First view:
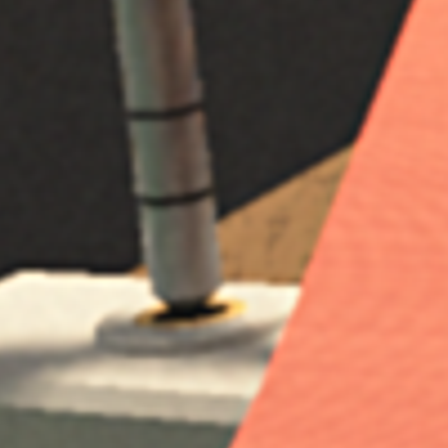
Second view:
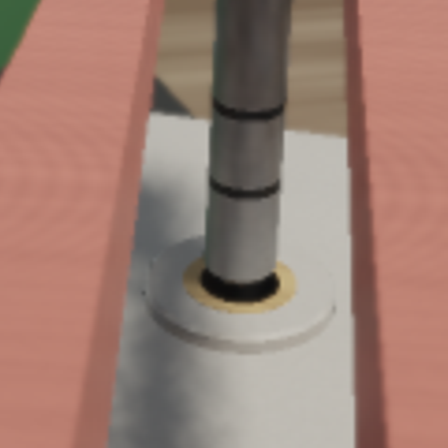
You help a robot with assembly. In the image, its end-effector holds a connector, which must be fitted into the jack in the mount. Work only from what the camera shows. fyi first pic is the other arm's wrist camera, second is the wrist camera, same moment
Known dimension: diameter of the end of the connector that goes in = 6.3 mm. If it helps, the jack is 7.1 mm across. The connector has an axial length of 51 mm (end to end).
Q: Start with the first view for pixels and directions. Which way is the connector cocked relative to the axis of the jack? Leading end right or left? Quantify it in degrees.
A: 0°
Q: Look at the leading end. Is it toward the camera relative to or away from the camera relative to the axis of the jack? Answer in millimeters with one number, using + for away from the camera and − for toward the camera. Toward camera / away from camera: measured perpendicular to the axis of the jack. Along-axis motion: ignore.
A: -0.1
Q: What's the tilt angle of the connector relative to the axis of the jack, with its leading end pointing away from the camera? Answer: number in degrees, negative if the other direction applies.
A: 0
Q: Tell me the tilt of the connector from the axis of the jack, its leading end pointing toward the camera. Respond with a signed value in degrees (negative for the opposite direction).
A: 0
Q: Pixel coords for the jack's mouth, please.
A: (190, 312)
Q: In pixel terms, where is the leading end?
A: (188, 300)
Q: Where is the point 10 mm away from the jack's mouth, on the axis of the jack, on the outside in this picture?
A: (175, 200)
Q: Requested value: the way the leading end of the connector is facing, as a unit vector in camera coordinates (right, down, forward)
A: [0.12, 0.98, 0.15]
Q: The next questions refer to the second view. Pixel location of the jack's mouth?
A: (239, 281)
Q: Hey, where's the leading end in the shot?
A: (239, 270)
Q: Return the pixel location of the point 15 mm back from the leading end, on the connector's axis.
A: (247, 119)
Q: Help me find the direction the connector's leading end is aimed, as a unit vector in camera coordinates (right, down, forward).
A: [-0.02, 0.93, 0.36]
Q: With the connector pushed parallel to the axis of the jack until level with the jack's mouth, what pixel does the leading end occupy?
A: (239, 281)
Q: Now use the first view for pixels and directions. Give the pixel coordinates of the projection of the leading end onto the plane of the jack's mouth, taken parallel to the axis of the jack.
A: (190, 313)
